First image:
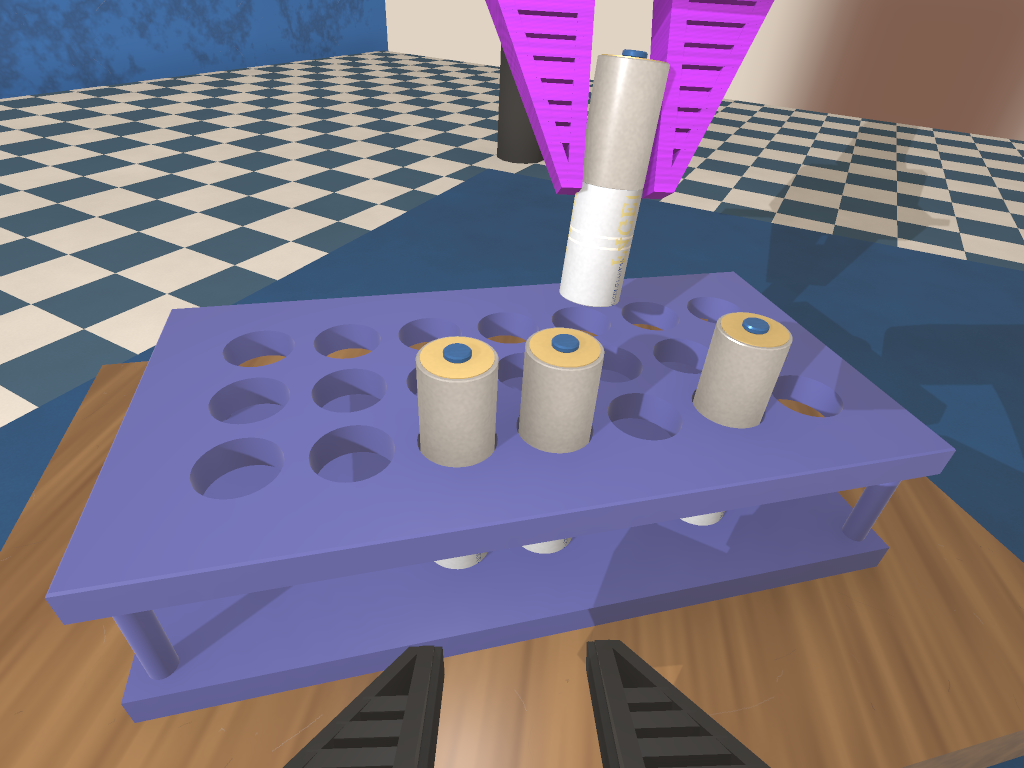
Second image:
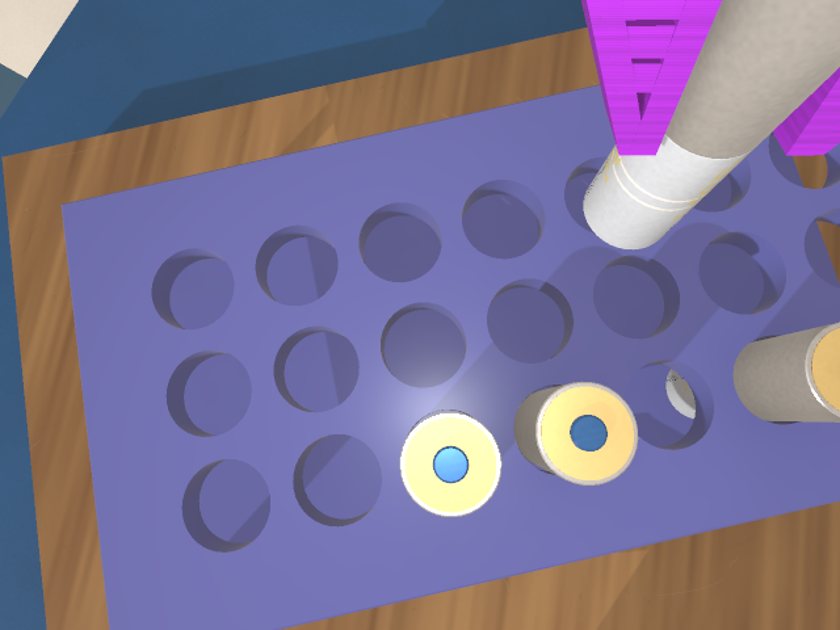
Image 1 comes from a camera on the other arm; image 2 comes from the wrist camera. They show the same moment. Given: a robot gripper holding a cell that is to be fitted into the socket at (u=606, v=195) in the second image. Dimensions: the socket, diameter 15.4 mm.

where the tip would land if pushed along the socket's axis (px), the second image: [606, 231]
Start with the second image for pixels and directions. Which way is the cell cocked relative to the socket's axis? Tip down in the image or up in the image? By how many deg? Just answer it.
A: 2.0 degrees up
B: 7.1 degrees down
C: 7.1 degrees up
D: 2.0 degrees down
B
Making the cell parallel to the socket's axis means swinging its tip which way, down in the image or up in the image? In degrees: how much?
up, 7.1 degrees
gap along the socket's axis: 11 mm
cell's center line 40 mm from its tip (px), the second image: [784, 15]
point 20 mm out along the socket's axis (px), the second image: [645, 144]
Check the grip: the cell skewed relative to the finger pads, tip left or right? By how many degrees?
left, 3.7 degrees
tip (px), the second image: [625, 210]
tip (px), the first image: [588, 296]
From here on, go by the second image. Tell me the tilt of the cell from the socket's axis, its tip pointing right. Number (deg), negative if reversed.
-3.8
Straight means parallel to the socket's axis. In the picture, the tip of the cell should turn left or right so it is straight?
right
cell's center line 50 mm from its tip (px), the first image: [634, 58]
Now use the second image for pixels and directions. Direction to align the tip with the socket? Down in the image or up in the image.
up
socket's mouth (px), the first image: [581, 321]
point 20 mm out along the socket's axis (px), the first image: [591, 248]
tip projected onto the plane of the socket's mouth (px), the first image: [583, 335]
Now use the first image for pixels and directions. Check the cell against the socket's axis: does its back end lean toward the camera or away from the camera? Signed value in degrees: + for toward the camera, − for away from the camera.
-7.7
